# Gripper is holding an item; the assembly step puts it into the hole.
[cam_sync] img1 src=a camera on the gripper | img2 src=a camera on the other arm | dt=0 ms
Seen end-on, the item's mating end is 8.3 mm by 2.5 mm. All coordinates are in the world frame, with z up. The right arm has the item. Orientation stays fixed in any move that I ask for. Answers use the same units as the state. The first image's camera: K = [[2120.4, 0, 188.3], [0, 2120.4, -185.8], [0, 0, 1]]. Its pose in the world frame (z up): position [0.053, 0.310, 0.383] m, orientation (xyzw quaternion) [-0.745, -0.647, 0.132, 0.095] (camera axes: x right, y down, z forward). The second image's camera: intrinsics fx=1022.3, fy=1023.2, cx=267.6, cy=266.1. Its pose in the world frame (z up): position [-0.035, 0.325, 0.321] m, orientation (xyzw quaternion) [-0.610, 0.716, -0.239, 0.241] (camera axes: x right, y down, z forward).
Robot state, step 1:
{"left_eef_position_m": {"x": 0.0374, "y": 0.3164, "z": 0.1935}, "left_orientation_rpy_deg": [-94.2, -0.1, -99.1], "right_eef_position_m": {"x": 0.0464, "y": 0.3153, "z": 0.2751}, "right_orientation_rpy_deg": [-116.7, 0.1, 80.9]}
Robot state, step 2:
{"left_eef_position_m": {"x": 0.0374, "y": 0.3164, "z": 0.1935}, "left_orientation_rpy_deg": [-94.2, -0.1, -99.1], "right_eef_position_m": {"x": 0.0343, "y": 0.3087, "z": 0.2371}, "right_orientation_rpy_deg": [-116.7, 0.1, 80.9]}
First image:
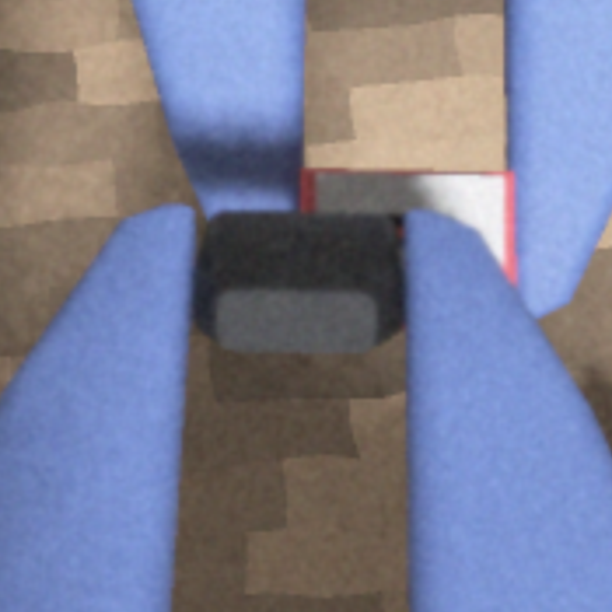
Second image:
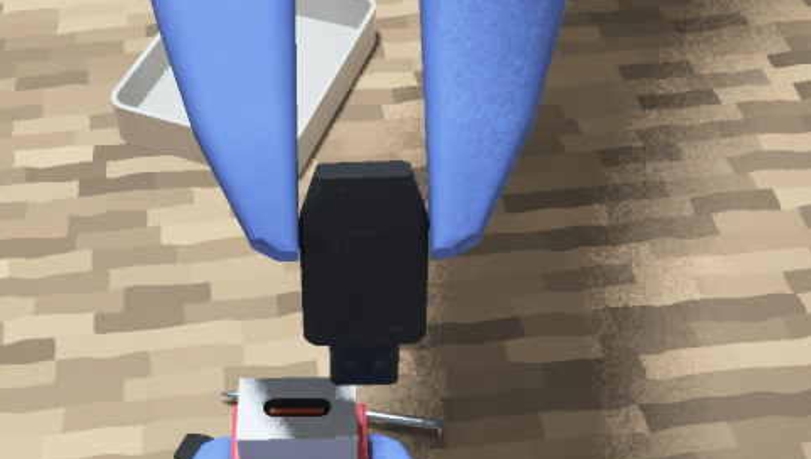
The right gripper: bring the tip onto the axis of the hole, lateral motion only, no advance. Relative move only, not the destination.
{"x": 0.0010, "y": 0.0083, "z": 0.0000}
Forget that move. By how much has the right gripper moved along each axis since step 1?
{"x": -0.0121, "y": -0.0066, "z": -0.0380}
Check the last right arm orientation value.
[-116.7, 0.1, 80.9]
